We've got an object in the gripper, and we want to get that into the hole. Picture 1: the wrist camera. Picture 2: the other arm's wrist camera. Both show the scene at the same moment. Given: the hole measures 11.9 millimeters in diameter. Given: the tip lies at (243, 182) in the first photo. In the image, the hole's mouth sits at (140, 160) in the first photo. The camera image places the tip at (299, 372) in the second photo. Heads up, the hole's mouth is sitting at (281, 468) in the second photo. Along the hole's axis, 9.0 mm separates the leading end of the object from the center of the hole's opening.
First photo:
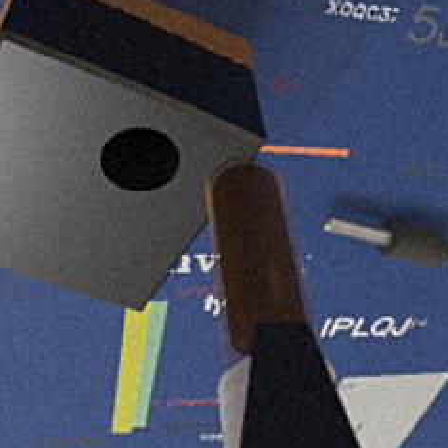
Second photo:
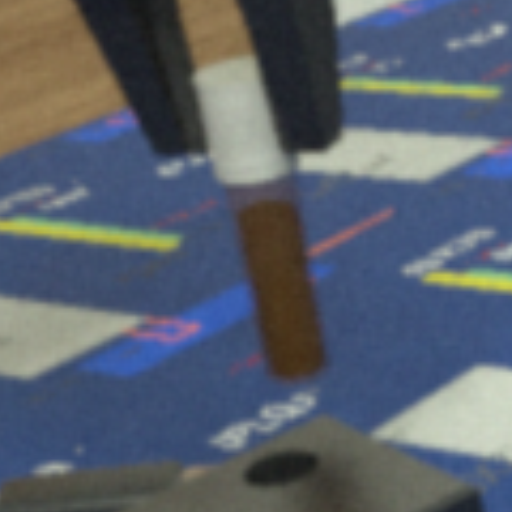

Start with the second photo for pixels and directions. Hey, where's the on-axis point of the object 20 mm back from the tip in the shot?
(274, 250)
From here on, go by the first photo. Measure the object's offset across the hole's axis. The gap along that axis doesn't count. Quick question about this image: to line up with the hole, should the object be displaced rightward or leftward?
It should be displaced leftward.
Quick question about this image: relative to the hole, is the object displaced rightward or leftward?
It's displaced rightward.
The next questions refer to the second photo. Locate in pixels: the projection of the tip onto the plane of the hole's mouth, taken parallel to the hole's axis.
(312, 423)
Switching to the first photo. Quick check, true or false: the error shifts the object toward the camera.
True
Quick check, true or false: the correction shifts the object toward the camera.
False
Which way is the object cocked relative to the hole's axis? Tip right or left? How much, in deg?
1.1° left
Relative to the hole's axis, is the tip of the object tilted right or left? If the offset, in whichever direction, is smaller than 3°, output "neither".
neither
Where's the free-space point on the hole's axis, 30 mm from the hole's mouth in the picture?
(137, 311)
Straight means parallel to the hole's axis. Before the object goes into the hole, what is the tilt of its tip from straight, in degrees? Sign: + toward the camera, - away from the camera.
+2.9°
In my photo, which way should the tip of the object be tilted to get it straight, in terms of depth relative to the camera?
Away from the camera
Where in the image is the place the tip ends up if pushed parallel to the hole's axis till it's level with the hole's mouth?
(237, 145)
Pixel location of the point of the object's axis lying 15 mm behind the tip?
(257, 262)
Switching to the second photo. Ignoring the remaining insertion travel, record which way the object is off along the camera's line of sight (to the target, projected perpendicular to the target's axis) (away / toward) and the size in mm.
Away, 12.9 mm
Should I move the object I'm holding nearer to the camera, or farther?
I should move it nearer.
